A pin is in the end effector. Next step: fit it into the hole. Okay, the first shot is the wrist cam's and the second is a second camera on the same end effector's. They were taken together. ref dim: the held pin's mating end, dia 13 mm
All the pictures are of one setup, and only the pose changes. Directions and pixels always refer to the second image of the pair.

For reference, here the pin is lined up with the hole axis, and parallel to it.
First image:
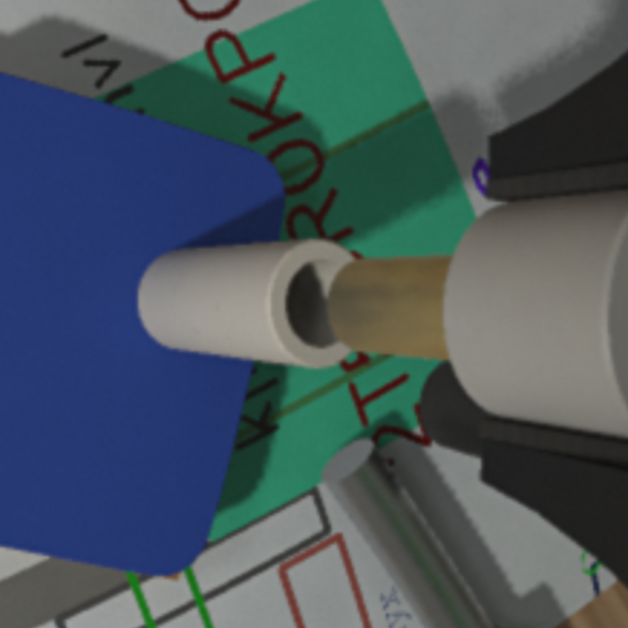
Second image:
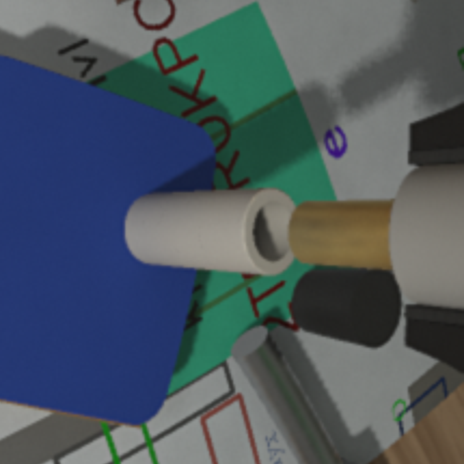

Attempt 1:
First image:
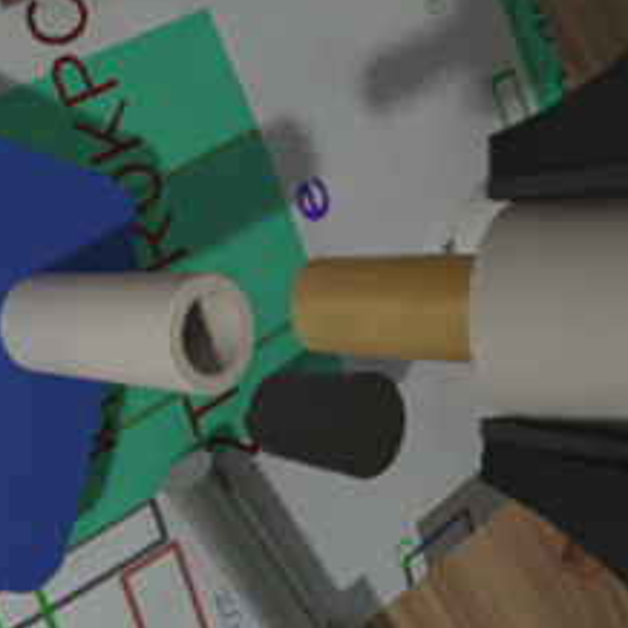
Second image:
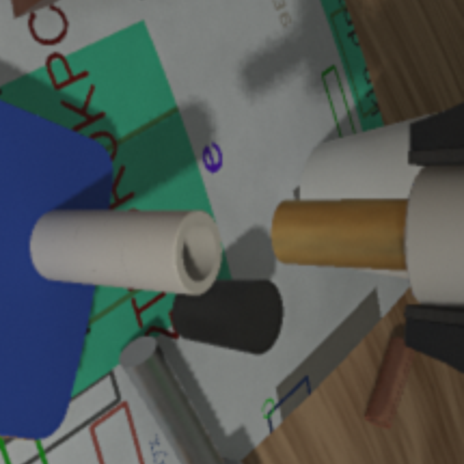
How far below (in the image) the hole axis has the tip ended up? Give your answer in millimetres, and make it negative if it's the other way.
-5.1
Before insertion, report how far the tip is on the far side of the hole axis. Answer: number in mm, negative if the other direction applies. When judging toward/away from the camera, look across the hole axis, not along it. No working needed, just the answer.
-2.6

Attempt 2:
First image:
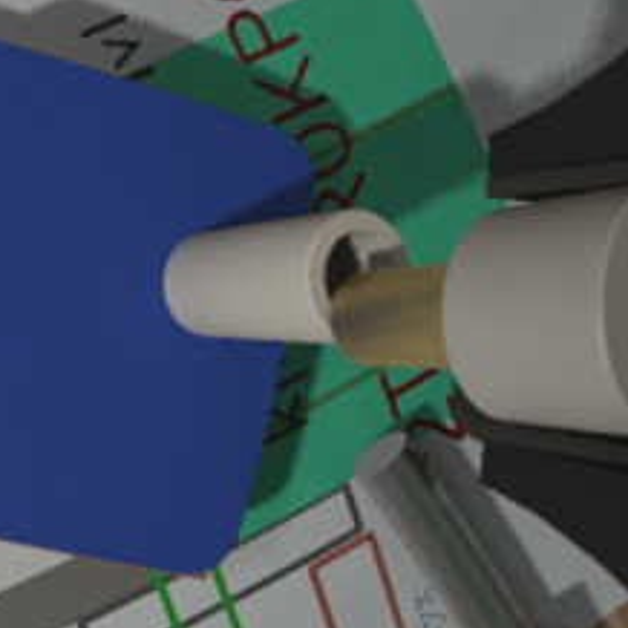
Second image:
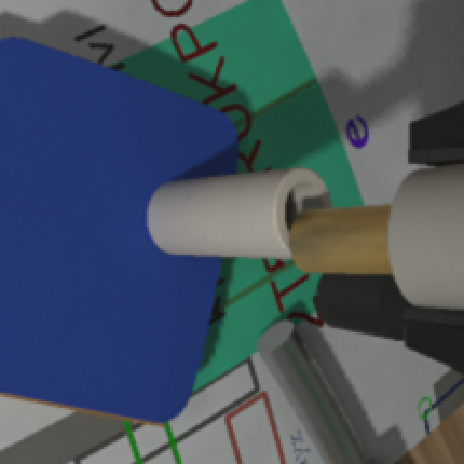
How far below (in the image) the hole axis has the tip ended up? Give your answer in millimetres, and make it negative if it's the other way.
5.8
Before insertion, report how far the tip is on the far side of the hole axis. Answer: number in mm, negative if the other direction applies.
-0.2

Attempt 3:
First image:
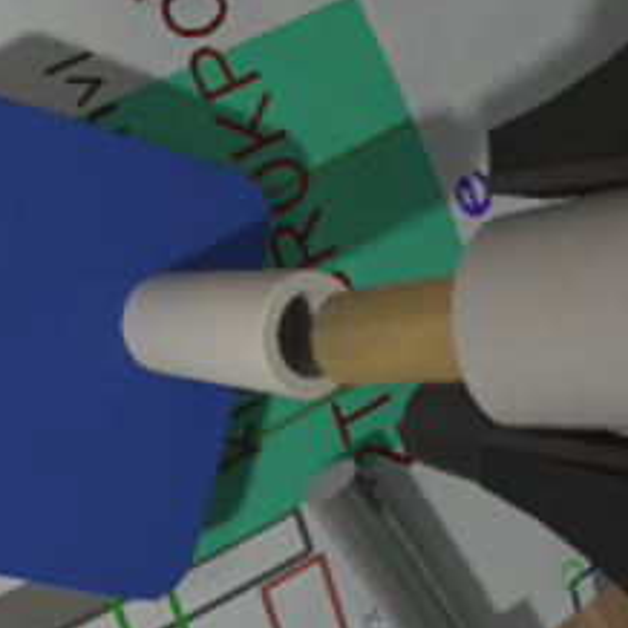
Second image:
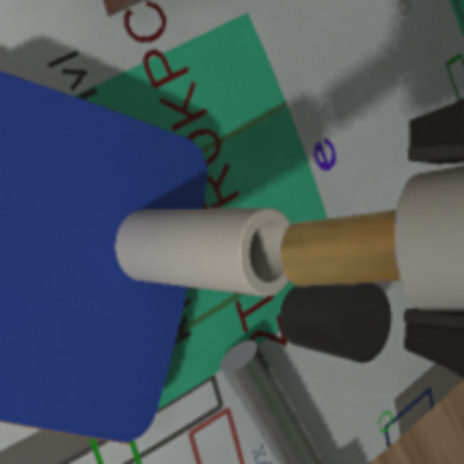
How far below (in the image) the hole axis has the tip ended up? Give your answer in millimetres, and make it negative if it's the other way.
0.1
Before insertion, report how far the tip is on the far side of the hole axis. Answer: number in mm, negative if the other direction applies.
-1.5
